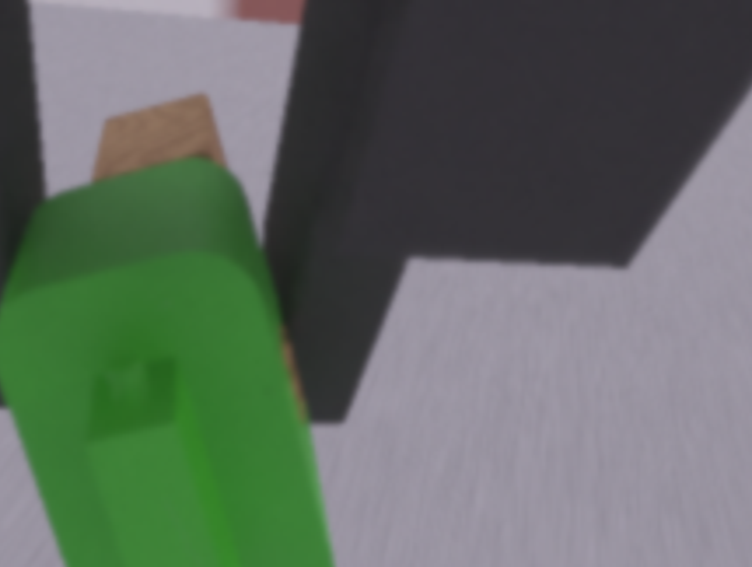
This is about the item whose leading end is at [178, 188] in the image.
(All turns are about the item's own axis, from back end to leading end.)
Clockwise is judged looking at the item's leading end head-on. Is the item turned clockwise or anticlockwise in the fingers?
clockwise
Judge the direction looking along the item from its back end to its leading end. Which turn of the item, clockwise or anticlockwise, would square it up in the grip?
clockwise
